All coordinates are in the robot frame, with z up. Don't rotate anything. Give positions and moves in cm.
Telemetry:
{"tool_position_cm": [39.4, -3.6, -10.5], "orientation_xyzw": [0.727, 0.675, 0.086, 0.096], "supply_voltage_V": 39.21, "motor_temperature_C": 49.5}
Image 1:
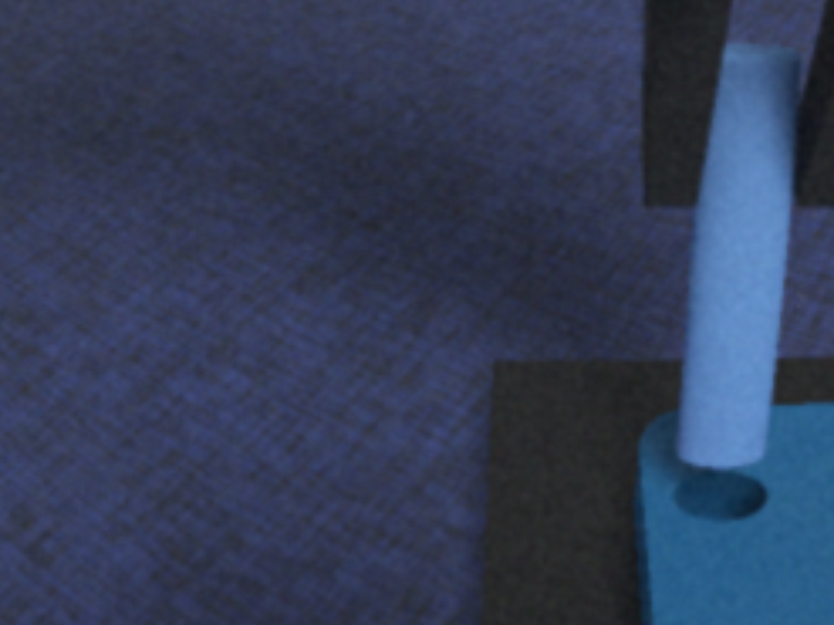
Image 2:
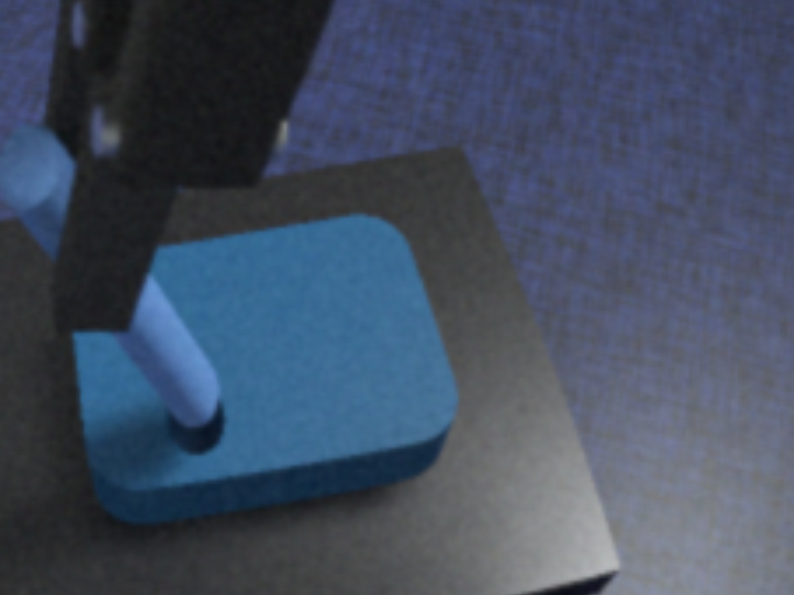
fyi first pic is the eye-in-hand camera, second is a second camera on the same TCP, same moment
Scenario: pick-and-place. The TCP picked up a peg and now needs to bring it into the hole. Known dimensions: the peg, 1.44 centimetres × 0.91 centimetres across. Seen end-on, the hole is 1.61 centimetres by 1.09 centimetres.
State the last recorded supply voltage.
39.21 V
